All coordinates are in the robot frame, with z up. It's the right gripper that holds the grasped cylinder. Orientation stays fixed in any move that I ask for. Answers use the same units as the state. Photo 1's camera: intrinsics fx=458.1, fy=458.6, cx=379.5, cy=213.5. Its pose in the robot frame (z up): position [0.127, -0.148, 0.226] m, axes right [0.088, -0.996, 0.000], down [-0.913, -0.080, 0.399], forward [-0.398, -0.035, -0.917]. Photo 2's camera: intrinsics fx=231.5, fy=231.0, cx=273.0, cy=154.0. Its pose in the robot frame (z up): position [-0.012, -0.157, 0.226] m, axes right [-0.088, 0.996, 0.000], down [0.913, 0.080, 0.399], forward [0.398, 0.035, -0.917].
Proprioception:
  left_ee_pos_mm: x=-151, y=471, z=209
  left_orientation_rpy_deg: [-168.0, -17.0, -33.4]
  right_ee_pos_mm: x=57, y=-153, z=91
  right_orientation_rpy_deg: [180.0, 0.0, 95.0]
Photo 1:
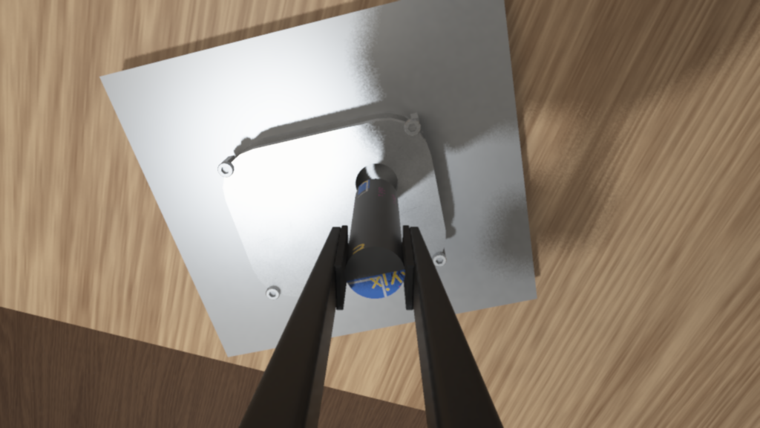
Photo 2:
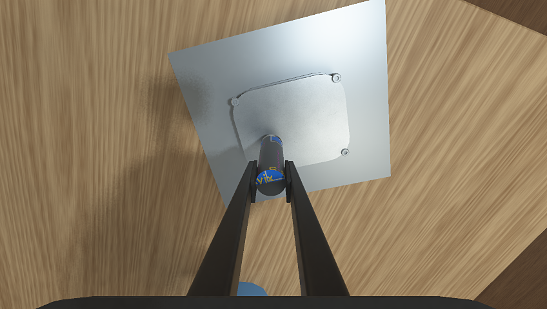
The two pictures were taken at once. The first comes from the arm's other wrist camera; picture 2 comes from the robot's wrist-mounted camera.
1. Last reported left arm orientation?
[-168.0, -17.0, -33.4]
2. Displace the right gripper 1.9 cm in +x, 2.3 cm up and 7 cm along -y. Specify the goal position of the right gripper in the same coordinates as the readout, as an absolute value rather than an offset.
x=76, y=-223, z=114
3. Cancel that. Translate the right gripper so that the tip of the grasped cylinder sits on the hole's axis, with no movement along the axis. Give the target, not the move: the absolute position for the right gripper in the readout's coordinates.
x=60, y=-153, z=91
